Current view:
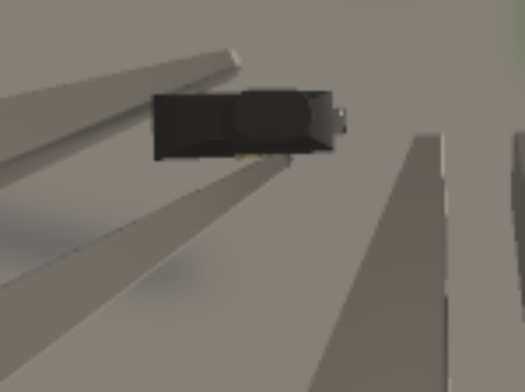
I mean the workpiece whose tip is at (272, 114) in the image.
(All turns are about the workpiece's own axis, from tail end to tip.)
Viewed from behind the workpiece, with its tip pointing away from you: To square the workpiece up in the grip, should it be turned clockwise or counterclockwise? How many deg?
24° clockwise
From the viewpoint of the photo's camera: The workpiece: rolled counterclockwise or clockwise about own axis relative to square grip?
clockwise
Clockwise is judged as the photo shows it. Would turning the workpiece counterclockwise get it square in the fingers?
yes
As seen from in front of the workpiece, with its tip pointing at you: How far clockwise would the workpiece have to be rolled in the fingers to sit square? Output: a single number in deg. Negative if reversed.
-24
